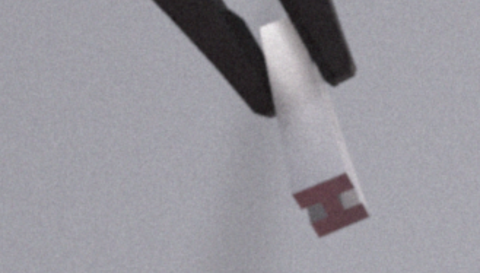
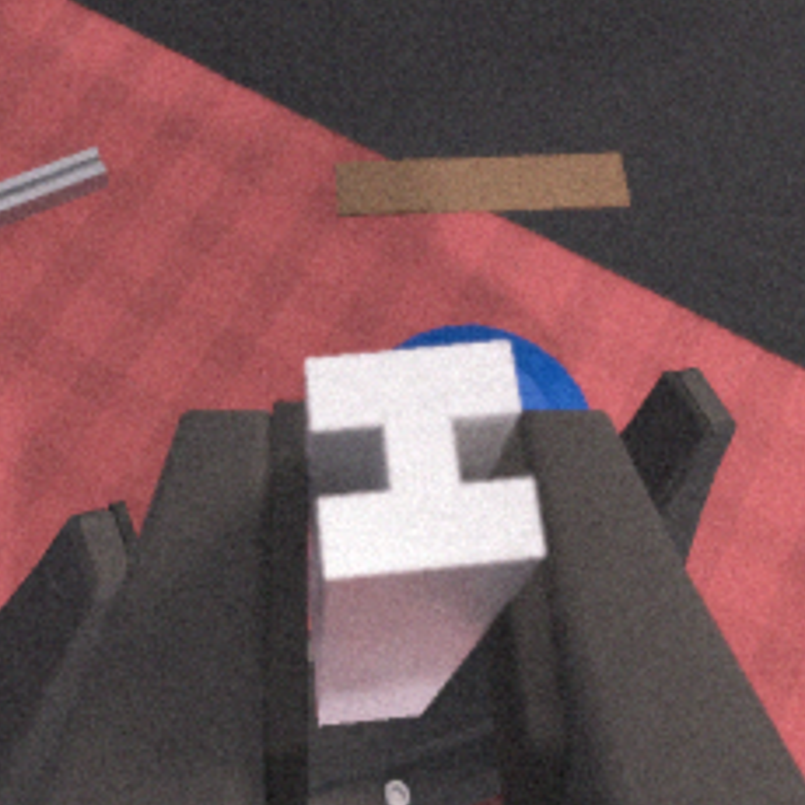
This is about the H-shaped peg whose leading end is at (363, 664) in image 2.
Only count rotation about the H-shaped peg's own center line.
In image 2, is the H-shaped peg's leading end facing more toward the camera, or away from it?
Away

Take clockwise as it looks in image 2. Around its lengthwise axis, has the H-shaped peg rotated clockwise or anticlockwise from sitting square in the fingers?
Anticlockwise
